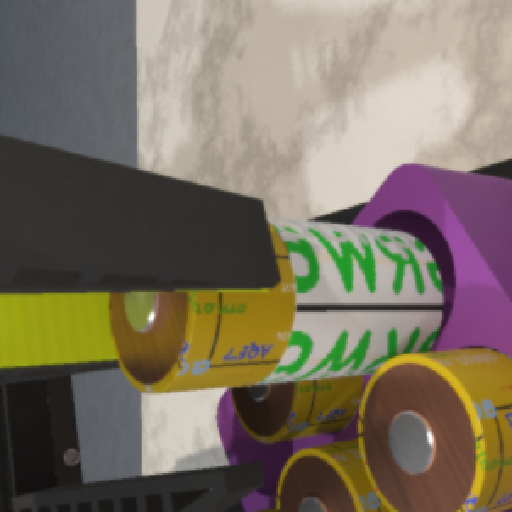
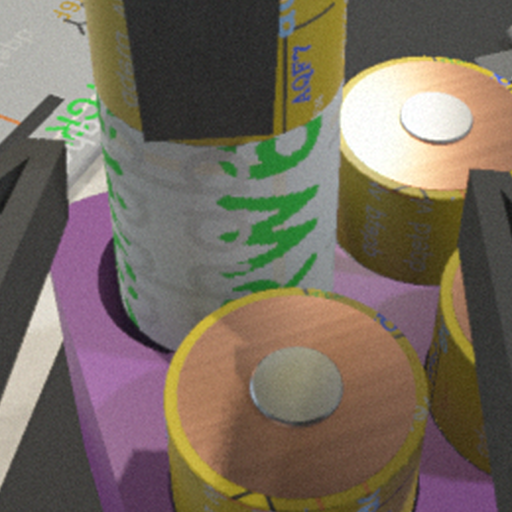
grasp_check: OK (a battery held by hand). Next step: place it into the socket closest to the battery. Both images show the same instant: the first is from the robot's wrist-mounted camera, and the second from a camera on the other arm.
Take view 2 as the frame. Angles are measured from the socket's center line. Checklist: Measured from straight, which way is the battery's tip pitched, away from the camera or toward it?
The tip is pitched 3.0° toward the camera.
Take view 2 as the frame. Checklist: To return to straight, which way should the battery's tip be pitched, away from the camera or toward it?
The tip should be pitched 3.0° away from the camera.
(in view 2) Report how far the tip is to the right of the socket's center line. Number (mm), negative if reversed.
3.3
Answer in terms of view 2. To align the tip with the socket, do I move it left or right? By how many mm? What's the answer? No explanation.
3.3 mm left
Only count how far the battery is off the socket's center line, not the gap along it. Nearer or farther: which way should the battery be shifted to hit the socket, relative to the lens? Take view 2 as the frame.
Farther
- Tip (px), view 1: (389, 300)
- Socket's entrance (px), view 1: (400, 282)
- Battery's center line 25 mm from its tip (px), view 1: (306, 300)
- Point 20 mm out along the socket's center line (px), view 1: (333, 282)
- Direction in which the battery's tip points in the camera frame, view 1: [0.74, 0.02, 0.67]
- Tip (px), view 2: (227, 277)
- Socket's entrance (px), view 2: (206, 269)
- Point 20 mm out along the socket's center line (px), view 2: (201, 180)
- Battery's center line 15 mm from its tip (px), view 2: (225, 207)
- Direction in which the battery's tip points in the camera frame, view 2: [-0.02, 0.76, 0.64]
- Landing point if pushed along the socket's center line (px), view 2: (228, 284)
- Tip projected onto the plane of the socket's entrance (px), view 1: (394, 300)
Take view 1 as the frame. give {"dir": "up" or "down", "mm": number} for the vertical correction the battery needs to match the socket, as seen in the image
{"dir": "up", "mm": 4.2}
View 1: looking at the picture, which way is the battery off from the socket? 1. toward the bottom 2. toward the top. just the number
1
